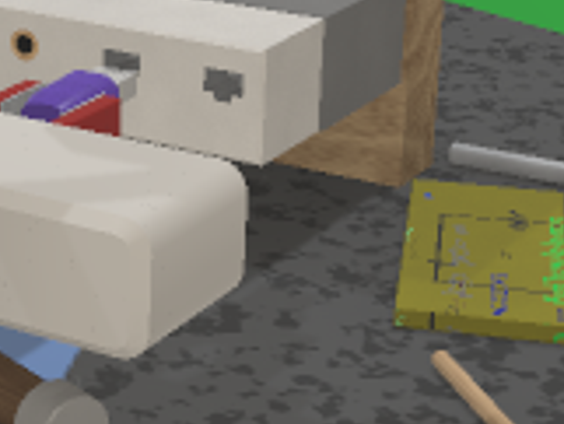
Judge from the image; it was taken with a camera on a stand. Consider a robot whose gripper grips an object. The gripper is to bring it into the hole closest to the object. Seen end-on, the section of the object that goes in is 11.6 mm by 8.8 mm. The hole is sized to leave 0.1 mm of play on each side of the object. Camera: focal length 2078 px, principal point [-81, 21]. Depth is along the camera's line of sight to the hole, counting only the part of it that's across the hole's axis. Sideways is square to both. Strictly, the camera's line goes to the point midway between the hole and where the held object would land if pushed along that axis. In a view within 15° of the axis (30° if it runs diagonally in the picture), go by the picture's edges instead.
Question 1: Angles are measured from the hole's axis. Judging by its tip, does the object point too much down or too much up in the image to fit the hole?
up
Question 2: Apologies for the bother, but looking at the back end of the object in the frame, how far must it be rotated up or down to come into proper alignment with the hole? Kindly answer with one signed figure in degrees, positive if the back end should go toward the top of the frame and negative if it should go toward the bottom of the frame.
+3°
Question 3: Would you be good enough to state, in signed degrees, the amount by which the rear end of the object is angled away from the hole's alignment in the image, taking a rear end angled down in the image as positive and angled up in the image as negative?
+3°
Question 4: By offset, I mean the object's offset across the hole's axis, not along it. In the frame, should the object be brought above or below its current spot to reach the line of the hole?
Above
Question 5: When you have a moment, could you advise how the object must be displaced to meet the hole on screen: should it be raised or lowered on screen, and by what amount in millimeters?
Raised, 4 mm
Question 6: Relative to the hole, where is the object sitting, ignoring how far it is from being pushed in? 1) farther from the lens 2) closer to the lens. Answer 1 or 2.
2
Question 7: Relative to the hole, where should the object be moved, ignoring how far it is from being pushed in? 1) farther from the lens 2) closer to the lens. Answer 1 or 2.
1
